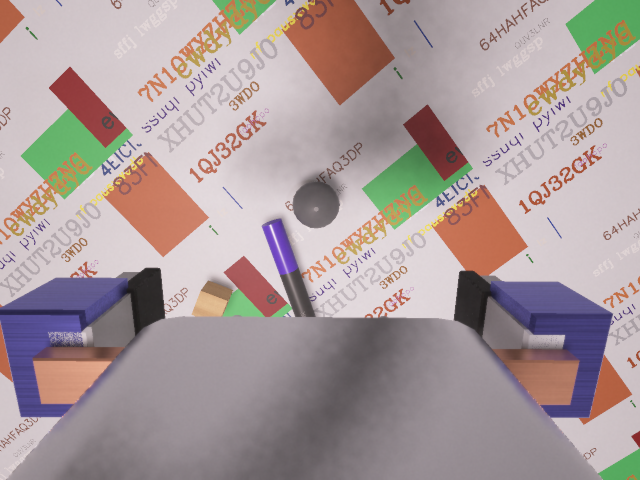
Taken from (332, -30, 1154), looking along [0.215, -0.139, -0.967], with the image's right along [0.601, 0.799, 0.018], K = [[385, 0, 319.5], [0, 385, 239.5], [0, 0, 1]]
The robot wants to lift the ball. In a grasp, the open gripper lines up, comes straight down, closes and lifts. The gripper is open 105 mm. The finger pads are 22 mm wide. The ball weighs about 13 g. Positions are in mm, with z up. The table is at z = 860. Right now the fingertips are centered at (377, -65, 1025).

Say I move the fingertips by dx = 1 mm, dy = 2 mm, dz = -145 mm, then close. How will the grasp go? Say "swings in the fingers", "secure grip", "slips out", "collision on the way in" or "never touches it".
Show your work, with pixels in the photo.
Open fingertips: (242, 217) and (387, 219)
Their height above the table: 20 mm
Way in: clear.
The fingers overlap it by 14 mm from their tips.
Width at the pads: 33 mm
Once gripped, the pads press on it about 10° from head-on.
Weight: about 13 g
Center of mass: (316, 204), 7 mm horizontally from the middle of where it's gripped
The pads can hold that.
Answer: secure grip

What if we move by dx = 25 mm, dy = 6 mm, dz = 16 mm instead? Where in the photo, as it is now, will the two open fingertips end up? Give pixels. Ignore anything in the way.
(211, 365) and (526, 366)

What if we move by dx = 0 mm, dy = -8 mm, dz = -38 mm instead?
(181, 276) and (410, 278)

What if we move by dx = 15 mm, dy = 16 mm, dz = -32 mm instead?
(241, 275) and (477, 277)

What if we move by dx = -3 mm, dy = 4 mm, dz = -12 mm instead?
(178, 277) and (448, 279)
